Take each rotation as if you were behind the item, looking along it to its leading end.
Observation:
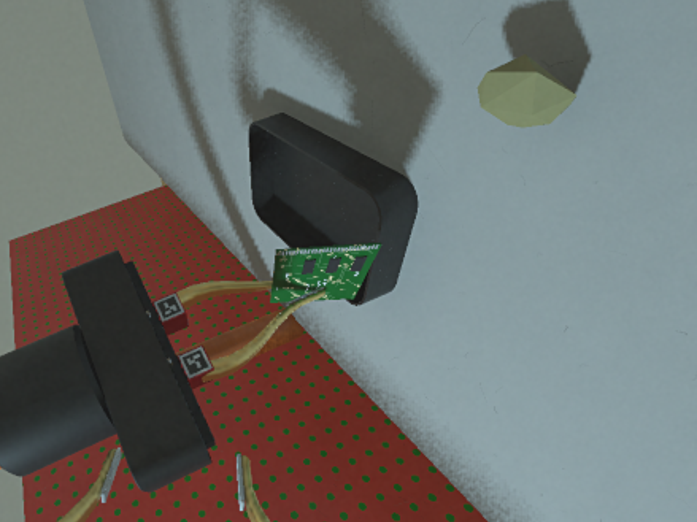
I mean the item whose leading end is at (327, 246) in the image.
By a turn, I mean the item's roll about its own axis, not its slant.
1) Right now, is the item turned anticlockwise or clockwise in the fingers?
anticlockwise
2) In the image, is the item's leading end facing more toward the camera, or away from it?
toward
